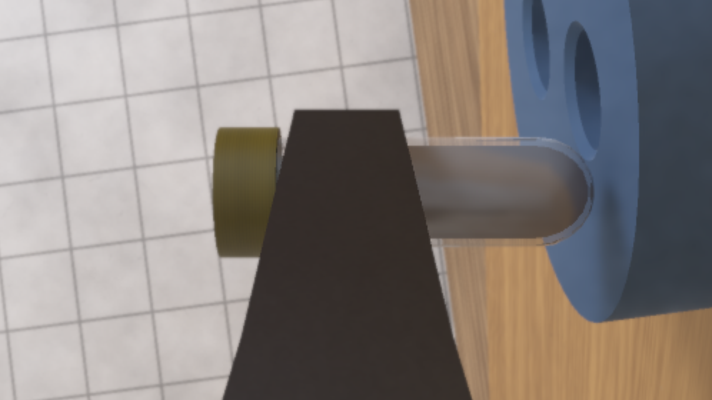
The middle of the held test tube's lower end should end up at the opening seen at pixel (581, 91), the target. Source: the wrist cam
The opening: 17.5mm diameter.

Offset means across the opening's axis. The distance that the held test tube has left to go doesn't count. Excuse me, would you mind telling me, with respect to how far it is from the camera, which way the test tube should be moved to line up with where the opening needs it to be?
Farther from the camera
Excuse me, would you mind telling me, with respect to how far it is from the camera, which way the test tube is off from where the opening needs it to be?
Too near the camera
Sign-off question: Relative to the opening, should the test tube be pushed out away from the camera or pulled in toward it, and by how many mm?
Out away from the camera, 10.2 mm
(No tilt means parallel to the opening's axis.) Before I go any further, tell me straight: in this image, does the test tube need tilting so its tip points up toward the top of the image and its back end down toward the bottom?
Yes
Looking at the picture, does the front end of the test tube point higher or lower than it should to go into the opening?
lower
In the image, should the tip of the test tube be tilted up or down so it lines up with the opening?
up
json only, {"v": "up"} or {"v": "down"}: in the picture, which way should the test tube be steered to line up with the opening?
{"v": "up"}
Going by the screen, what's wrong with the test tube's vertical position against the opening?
It's low
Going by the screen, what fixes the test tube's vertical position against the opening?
Bring it higher
